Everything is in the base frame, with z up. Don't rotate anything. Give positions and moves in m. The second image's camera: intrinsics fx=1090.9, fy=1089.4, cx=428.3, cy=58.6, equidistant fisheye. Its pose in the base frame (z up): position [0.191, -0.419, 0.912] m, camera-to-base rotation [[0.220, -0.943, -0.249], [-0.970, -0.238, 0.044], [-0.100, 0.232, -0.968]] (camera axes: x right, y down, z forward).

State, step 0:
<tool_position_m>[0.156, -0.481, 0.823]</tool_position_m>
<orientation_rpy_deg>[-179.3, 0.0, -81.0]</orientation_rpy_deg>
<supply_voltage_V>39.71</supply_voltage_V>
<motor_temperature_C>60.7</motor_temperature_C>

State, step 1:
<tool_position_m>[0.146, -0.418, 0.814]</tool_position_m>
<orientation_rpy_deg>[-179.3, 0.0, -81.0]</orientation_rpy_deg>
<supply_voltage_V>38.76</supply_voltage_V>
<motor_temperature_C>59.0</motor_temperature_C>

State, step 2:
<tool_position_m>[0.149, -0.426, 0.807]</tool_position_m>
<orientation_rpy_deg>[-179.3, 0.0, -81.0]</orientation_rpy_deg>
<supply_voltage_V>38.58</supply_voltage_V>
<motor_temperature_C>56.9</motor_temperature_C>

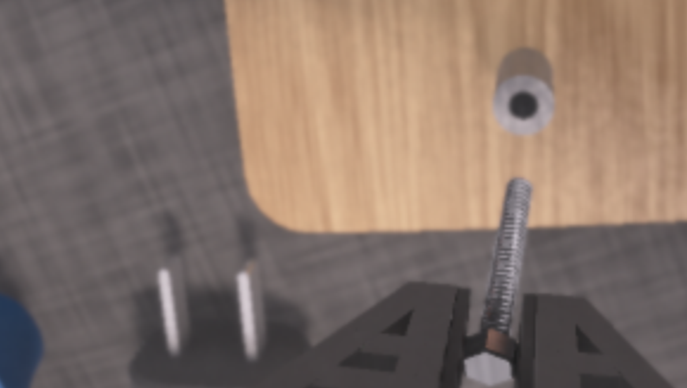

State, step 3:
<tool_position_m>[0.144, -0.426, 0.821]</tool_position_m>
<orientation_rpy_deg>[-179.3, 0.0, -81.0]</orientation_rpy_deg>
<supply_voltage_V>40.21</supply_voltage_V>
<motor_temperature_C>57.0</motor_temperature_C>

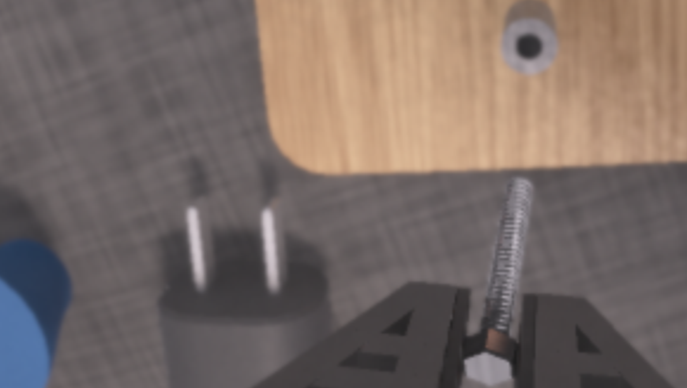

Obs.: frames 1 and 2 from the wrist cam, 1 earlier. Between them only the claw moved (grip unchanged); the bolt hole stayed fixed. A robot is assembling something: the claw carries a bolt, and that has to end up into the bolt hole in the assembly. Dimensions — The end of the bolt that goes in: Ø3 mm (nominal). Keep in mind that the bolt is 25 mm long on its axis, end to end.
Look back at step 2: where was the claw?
[0.149, -0.426, 0.807]
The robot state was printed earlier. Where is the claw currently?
[0.144, -0.426, 0.821]
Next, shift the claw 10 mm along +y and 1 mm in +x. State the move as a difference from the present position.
[0.001, 0.010, 0.000]
